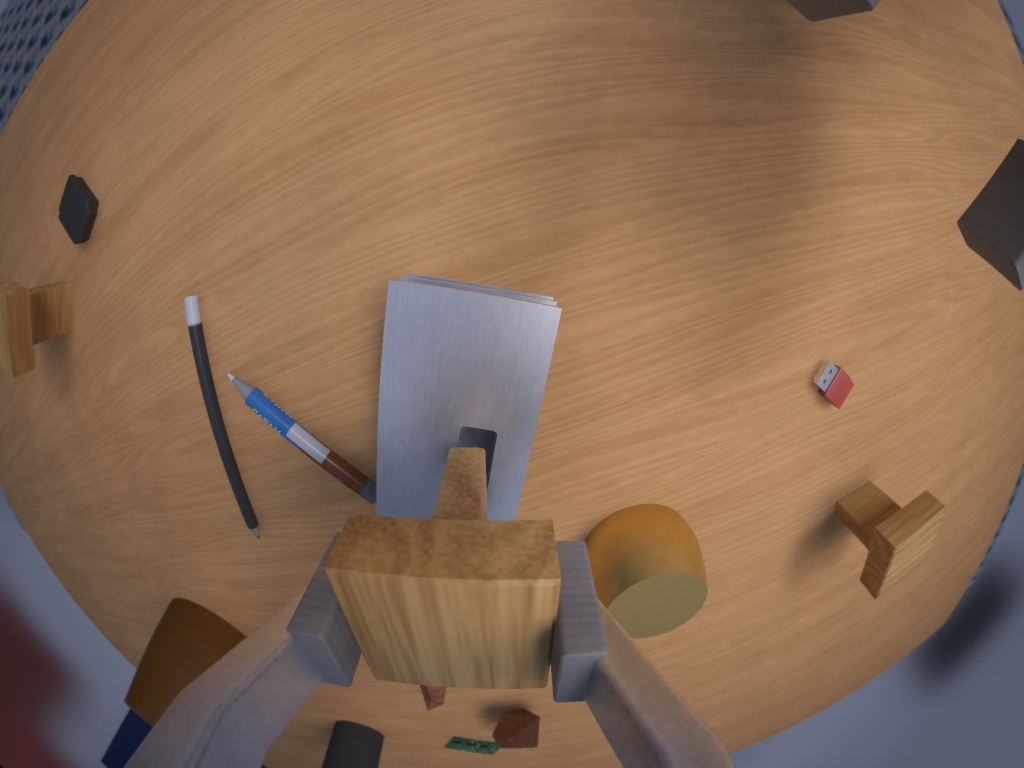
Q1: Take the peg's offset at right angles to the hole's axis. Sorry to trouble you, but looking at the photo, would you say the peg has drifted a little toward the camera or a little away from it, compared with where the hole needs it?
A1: away
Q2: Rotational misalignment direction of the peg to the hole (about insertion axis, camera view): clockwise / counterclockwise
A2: counterclockwise
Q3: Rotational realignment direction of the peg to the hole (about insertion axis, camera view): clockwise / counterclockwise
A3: clockwise
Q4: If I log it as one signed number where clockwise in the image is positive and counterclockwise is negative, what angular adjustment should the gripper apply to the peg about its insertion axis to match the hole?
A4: 10°
